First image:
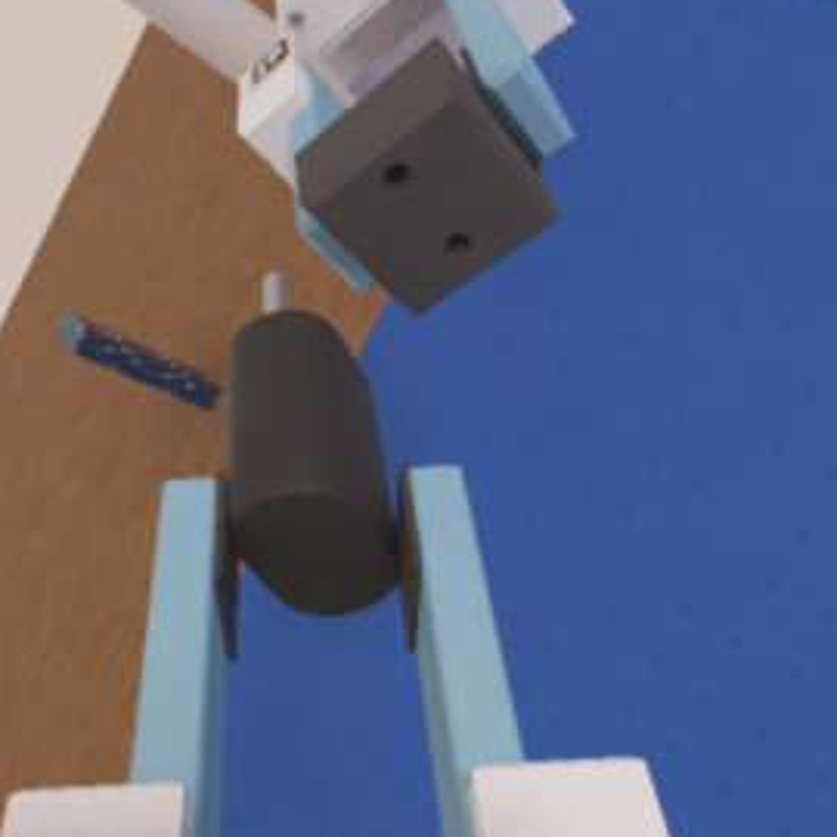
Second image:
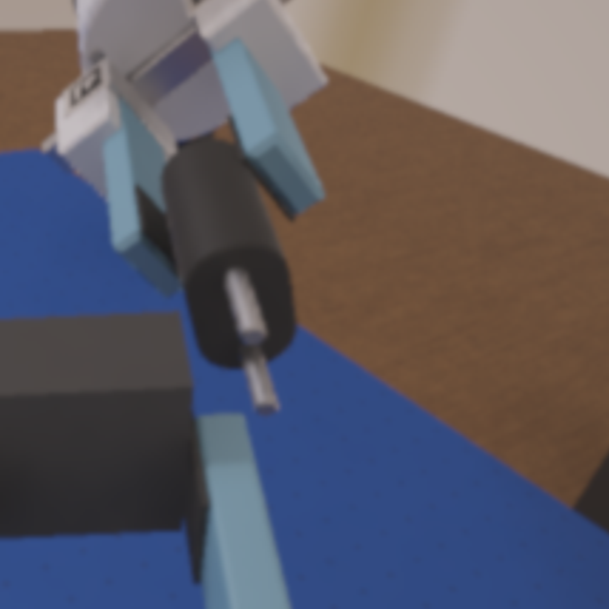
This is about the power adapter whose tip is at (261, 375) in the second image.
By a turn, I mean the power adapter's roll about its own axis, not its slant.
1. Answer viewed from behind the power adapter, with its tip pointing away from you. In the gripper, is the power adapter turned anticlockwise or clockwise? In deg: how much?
Anticlockwise, 25°

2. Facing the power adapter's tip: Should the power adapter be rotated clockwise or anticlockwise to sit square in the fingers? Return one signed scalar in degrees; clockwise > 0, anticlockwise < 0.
-25
